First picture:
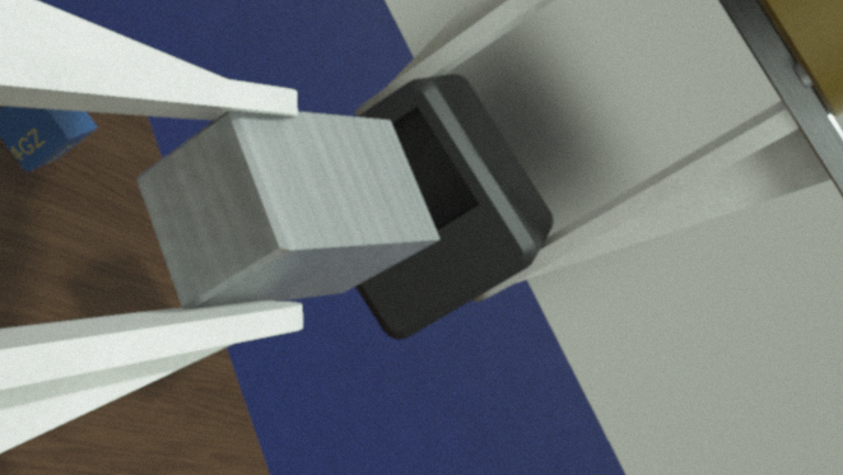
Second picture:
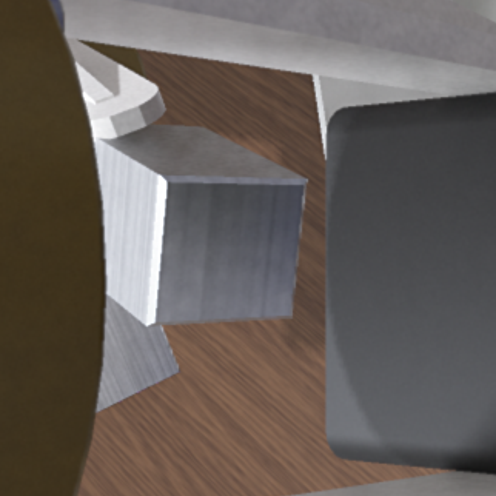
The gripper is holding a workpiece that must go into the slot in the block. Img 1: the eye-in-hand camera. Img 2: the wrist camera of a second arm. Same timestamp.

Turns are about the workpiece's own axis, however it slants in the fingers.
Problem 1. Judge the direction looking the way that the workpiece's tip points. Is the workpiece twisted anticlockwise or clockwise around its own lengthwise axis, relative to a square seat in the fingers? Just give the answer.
anticlockwise

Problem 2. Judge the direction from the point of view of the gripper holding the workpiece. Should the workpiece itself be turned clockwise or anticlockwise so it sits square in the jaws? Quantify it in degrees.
25° clockwise

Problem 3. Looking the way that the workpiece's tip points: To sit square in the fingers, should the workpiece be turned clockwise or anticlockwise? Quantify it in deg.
25° clockwise
